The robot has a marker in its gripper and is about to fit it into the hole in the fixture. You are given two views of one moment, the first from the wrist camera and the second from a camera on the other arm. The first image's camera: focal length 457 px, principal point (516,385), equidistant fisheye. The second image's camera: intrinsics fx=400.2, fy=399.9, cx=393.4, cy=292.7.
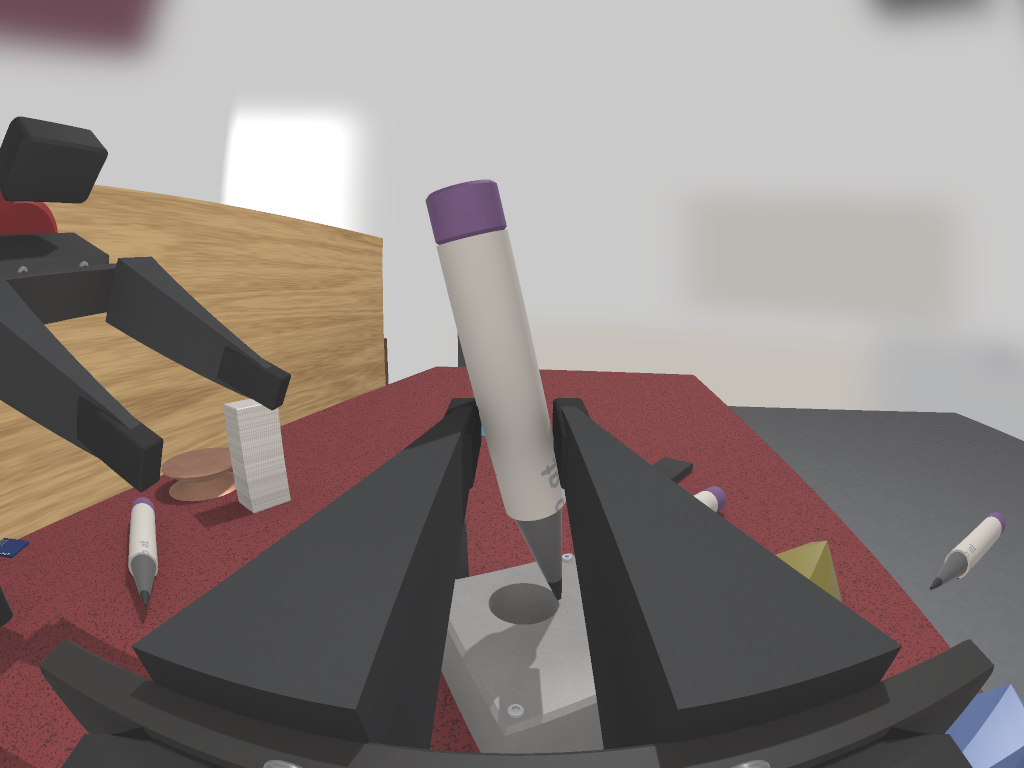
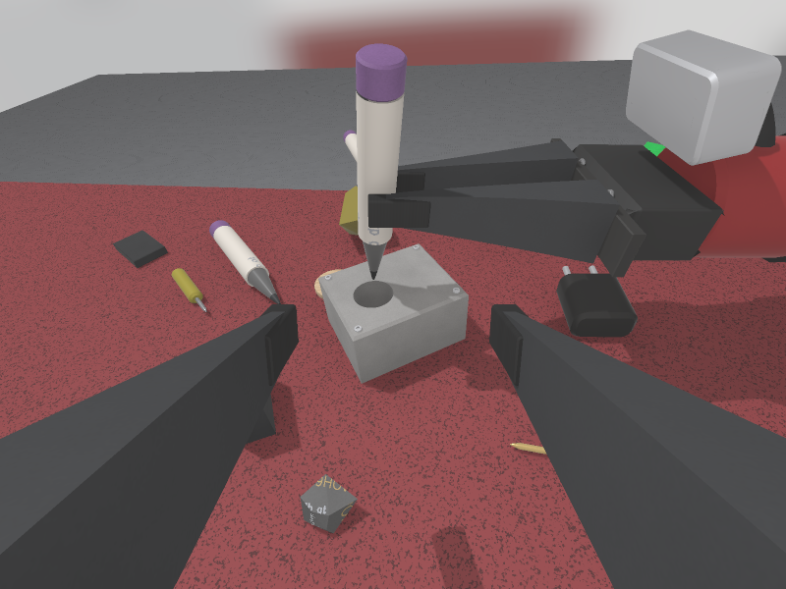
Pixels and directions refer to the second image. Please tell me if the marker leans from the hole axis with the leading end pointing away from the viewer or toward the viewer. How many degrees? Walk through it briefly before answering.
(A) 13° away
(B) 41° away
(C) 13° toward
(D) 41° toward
Leading end at (373,278)
50 mm back along its center line: (375,221)
If it were straight, that would be at (364,209)
The difference has a component of 10.9 px toward the viewer
At about 0.96 px/mm, that's 10.9 / 0.96 = 11.4 mm
Its top leans asin(11.4 / 50) = 13° that way, so its leading end points away from the viewer
Final answer: A

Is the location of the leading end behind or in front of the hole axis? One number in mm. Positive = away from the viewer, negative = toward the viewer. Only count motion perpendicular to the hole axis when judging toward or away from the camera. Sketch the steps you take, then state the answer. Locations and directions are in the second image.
The second image: leading end at (373,278), hole at (373,293)
The first image: leading end at (558,598), hole at (523,602)
Let g be the gap along the axis, d the offset away from the second image's camera, and s the offset to the right in the second image
s ≈ 1.4 mm
In the second image it looks 9.7 mm out along the axis: 0.75 g + 0.67 d = 9.7
In the first image it looks 12.4 mm across the axis (right is positive): 0.99 d + 0.11 s = 12.4
Solving: g = 1.9 mm, d = 12.4 mm
Final answer: +12.4

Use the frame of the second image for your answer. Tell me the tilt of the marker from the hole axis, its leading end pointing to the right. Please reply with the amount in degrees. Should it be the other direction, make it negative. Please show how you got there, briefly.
Leading end at (373,278)
50 mm back along its center line: (375,221)
If it were straight, that would be at (364,209)
The difference has a component of 9.1 px to the right
At about 1.83 px/mm, that's 9.1 / 1.83 = 5.0 mm
Its top leans asin(5.0 / 50) = 6° that way, so its leading end points to the left
Final answer: -6

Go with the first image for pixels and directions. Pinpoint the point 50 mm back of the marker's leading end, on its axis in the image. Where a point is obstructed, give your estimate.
(530,479)

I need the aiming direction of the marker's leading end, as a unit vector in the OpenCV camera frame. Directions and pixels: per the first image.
[0.22, 0.93, 0.29]

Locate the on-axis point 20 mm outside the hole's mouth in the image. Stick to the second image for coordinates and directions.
(369,268)

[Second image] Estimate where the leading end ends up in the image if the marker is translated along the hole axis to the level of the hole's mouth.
(373,280)

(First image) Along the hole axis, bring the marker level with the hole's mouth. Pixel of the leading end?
(558,602)

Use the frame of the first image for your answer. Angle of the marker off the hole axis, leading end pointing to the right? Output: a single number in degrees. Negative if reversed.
+12

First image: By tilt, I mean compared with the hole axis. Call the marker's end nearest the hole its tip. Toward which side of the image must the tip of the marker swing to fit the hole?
Left
